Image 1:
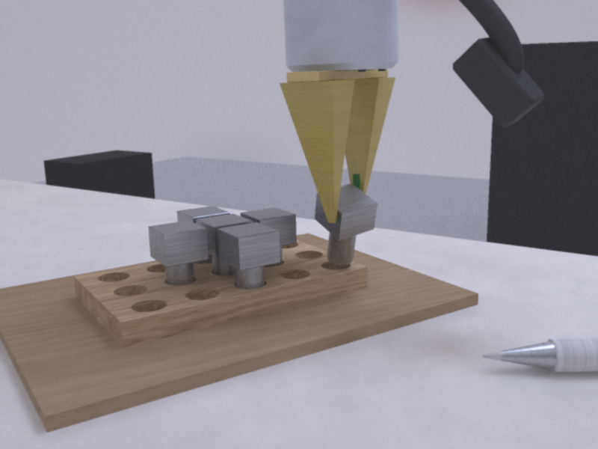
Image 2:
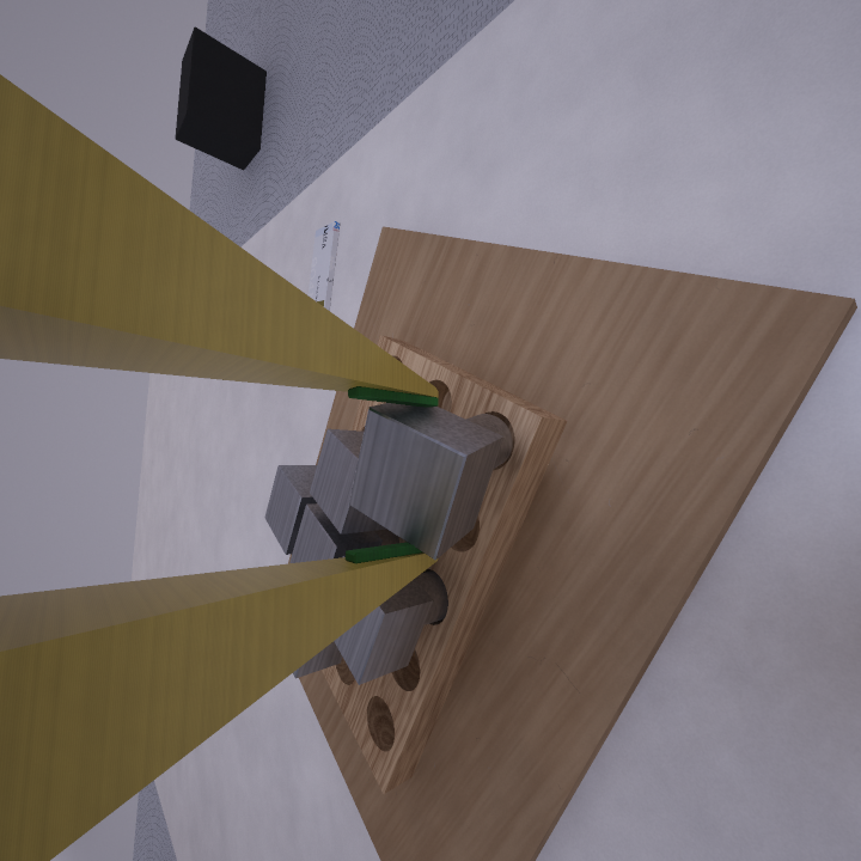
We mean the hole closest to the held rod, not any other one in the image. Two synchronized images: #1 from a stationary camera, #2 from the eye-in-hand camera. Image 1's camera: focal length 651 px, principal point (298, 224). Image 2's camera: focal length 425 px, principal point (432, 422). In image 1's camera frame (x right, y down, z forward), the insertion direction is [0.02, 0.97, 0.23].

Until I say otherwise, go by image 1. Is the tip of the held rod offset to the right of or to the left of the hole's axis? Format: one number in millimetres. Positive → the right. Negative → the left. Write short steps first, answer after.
Tip at (339, 259), hole at (335, 265)
Gap along the axis ≈ 4.9 mm
Pushed straight in, it lands at (339, 265)
Its miss has a component of 4.0 px to the right
Scale that way ≈ 1.37 px/mm
Offset = 4.0 / 1.37 = 2.9 mm
Final answer: +2.9
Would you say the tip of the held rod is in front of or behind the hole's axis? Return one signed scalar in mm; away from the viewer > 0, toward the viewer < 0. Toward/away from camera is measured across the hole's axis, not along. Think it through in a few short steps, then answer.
Image 1: tip at (339, 259), hole at (335, 265)
Image 2: tip at (488, 439), hole at (490, 440)
Let g be the gap along the axis, d the offset away from image 1's camera, and s the offset to the right in image 1
s ≈ 2.9 mm
In image 1 it looks 4.3 mm out along the axis: 0.96 g + 0.29 d = 4.3
In image 2 it looks -0.4 mm across the axis (down is positive): -0.85 d - 0.52 s = -0.4
Solving: g = 4.9 mm, d = -1.3 mm
Final answer: -1.3
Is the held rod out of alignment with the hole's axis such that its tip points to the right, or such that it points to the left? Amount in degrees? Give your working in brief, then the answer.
Tip at (339, 259)
50 mm back along its center line: (346, 200)
If it were straight, that would be at (339, 191)
The difference has a component of 7.1 px to the right
At about 1.44 px/mm, that's 7.1 / 1.44 = 4.9 mm
Its rear end leans asin(4.9 / 50) = 6° that way, so its tip points to the left
Final answer: left, 6°
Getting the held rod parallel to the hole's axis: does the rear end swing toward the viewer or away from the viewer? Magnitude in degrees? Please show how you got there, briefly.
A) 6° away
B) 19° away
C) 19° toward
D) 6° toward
If it were straight, the held rod would be seen about 73° from end-on
It's seen about 54° from end-on
Its rear end leans 73 - 54 = 19° toward the viewer, so its tip points away from the viewer
Final answer: B
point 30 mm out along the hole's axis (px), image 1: (335, 225)
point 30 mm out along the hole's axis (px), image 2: (430, 436)
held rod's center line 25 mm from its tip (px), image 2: (454, 456)
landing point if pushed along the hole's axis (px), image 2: (497, 440)
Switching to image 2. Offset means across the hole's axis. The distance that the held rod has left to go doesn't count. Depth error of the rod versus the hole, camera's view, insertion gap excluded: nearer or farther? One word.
nearer
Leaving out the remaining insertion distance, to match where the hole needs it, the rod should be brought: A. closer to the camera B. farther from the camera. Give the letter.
B
